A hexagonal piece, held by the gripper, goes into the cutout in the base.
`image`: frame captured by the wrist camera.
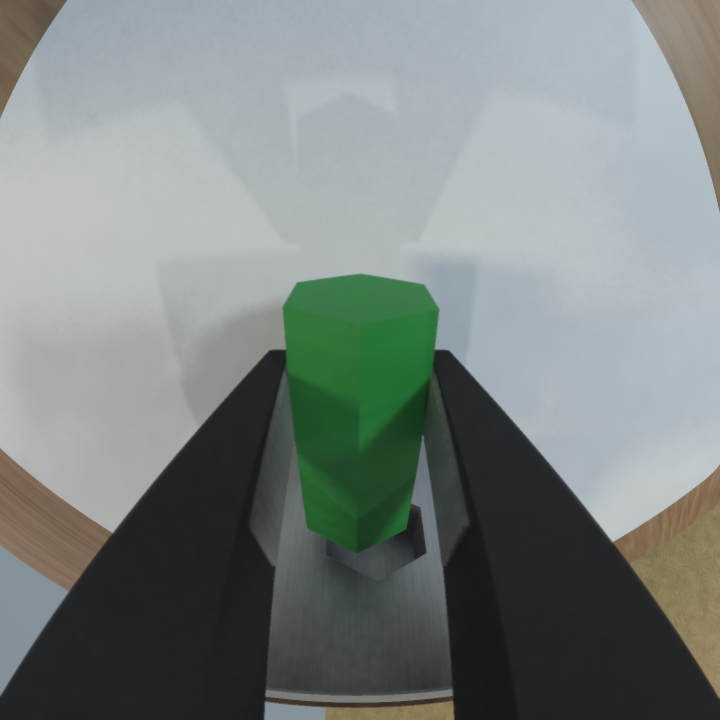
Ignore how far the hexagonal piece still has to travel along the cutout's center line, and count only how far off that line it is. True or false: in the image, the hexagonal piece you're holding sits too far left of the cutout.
True

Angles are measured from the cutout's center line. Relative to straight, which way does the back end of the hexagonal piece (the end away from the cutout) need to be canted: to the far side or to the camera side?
Camera side

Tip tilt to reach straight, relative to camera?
5° away from the camera.
